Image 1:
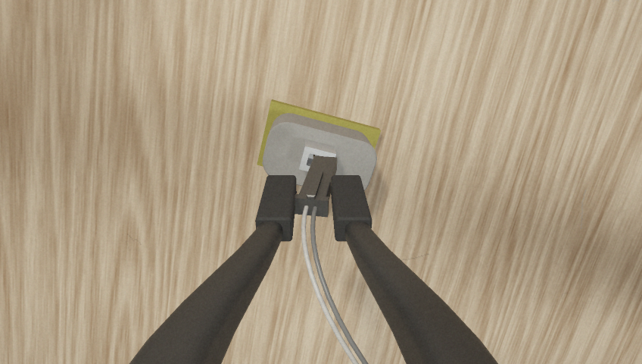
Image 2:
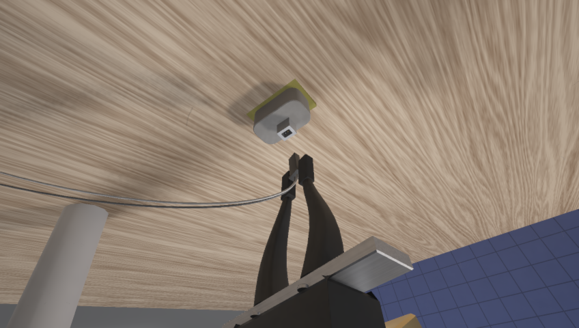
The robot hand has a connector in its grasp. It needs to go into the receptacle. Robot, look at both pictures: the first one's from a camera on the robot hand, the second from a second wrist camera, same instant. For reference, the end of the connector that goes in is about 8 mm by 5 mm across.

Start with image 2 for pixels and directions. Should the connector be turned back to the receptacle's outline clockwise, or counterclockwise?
clockwise
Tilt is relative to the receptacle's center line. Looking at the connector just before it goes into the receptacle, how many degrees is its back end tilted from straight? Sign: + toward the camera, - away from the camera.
+15°
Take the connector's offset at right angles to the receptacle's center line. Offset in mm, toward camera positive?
-6.2 mm
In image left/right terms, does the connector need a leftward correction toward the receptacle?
Yes
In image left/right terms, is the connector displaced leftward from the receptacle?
No
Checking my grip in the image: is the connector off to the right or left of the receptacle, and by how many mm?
Right, 4.4 mm
